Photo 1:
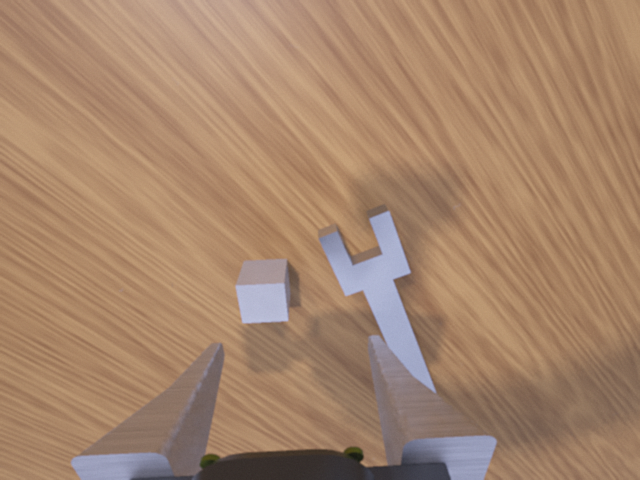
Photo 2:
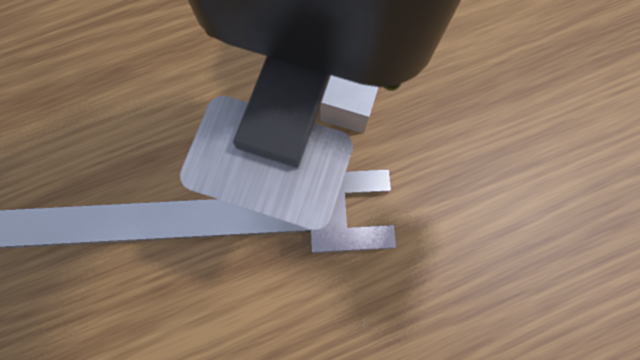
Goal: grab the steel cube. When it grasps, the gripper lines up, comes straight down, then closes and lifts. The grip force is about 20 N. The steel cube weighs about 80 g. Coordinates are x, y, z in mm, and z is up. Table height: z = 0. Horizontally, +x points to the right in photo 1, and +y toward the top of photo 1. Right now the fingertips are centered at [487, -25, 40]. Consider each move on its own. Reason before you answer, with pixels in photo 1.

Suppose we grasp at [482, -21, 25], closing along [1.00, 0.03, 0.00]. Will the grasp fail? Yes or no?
Open fingertips: [220, 320] and [354, 314]
Their height above the table: 25 mm
Way in: clear.
Between the pads: nothing. They close 3 mm short of it.
Answer: Yes

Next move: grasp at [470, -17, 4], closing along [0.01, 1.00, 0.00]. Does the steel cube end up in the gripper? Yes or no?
Open fingertips: [269, 329] and [261, 227]
Their height above the table: 4 mm
Way in: clear.
The fingers overlap it by 18 mm from their tips.
Width at the pads: 22 mm
Once gripped, the pads press on it head-on.
Weight: about 80 g
Center of mass: [265, 290], 1 mm horizontally from the middle of where it's gripped
The pads can hold that.
Answer: Yes

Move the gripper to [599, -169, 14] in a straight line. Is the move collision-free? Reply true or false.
Path of the gripper's tip: [296, 345] to [462, 465]
Height above the table: 40 mm to 14 mm
Nothing is in the way.
Answer: true
